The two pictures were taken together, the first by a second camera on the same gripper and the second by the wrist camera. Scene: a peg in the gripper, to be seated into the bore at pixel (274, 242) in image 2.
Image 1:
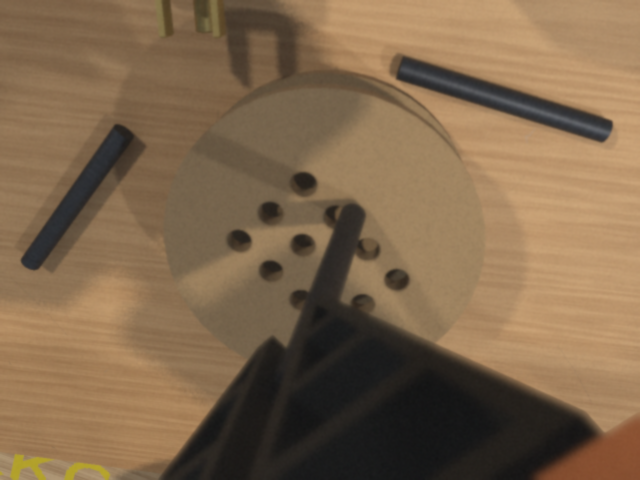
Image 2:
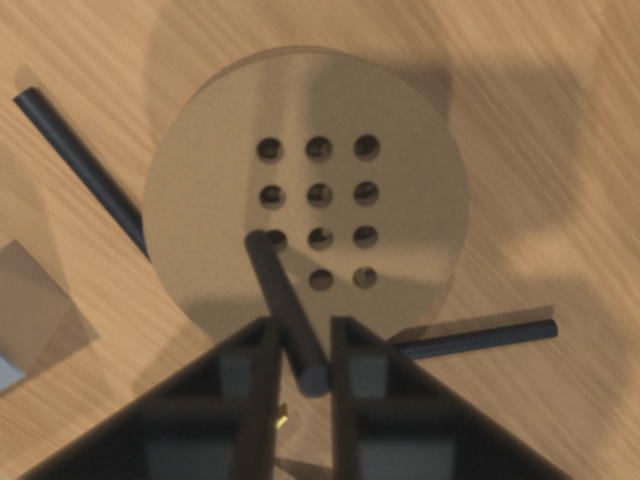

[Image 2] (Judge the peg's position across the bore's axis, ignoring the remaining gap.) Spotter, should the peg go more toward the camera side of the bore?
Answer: No
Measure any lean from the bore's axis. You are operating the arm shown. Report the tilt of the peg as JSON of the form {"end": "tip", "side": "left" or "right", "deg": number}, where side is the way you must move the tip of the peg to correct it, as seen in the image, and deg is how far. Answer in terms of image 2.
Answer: {"end": "tip", "side": "right", "deg": 10}
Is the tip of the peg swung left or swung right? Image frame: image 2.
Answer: It's swung left.
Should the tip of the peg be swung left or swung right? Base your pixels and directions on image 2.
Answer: It should be swung right.
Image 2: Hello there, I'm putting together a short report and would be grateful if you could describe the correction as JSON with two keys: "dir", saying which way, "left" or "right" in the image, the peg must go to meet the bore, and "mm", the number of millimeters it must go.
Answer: {"dir": "right", "mm": 4.6}
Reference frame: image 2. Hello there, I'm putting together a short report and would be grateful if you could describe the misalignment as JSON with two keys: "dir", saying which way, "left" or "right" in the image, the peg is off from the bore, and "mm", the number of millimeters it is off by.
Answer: {"dir": "left", "mm": 4.6}
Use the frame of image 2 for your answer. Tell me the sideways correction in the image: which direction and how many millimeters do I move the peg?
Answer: Right, 4.6 mm
